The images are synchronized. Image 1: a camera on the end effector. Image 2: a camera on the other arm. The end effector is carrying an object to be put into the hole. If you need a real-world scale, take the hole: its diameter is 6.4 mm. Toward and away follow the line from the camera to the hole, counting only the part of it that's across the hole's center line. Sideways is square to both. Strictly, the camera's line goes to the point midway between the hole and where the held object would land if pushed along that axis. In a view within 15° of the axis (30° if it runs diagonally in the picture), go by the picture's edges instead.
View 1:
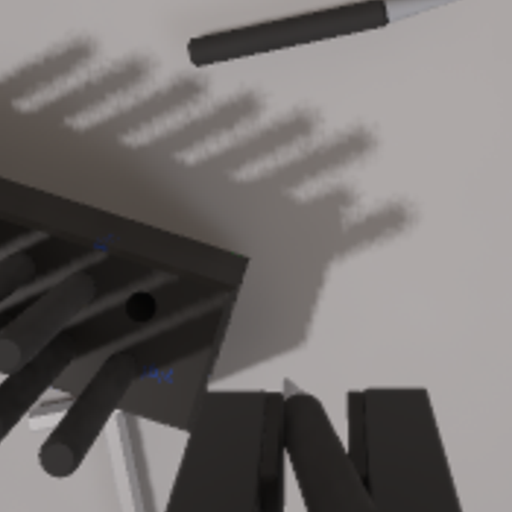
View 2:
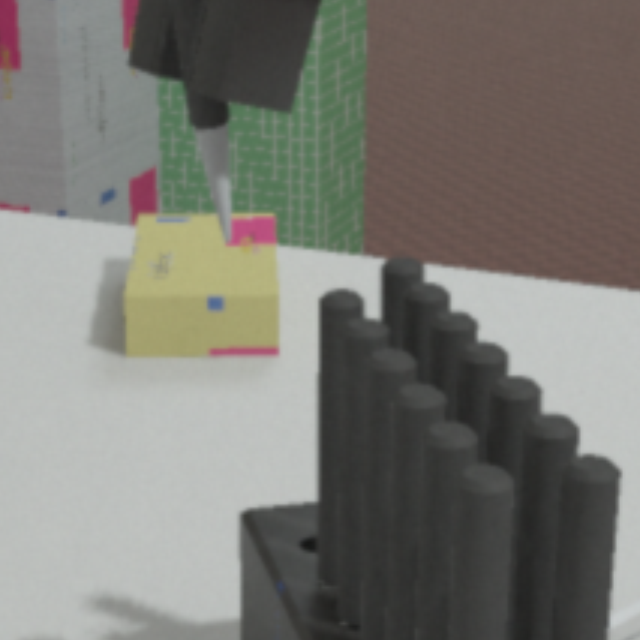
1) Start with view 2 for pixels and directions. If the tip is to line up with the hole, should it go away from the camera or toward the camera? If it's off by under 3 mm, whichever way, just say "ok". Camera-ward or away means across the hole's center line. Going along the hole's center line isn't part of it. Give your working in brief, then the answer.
View 2: tip at (228, 242), hole at (318, 544)
View 1: tip at (286, 381), hole at (140, 306)
Let g be the gap along the axis, d the offset away from view 2's camera, and s the offset to the right in view 2
s ≈ -14.5 mm
In view 2 it looks 50.2 mm out along the axis: 0.9 g + 0.45 d + 0.01 s = 50.2
In view 1 it looks 25.9 mm across the axis (right is positive): 0.99 d + 0.14 s = 25.9
Solving: g = 41.8 mm, d = 28.2 mm
So: Toward
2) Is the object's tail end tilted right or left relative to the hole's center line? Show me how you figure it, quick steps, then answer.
Tip at (228, 242)
30 mm back along its center line: (201, 59)
If it were straight, that would be at (225, 60)
The difference has a component of 24.7 px left
At about 6.25 px/mm, that's 24.7 / 6.25 = 4.0 mm
Its tail end leans asin(4.0 / 30) = 8° that way, so its tip points right
So: Left
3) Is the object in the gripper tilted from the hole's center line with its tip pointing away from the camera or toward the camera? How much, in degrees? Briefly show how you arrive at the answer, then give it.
If it were straight, the object would be seen about 73° from end-on
It's seen about 79° from end-on
Its tail end leans 79 - 73 = 6° away from the camera, so its tip points toward the camera
So: Toward, 6°
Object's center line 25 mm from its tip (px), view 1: (305, 428)
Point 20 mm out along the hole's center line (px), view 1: (120, 333)
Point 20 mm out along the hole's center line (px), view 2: (319, 431)
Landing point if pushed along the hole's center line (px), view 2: (232, 474)
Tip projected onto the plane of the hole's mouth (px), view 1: (295, 314)
